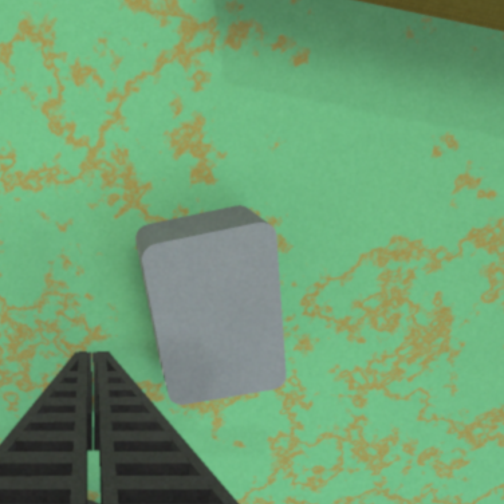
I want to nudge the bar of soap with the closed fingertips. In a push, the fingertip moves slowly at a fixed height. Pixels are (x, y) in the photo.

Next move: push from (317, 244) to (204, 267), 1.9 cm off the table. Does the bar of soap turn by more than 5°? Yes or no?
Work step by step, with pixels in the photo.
In the photo, it goes mostly left.
The center of mass is at (210, 307). Projected to the push's height, it's at (215, 316).
The push's line passes above the center of mass.
Pushing left, above the center of mass, turns it counterclockwise.
Answer: Yes
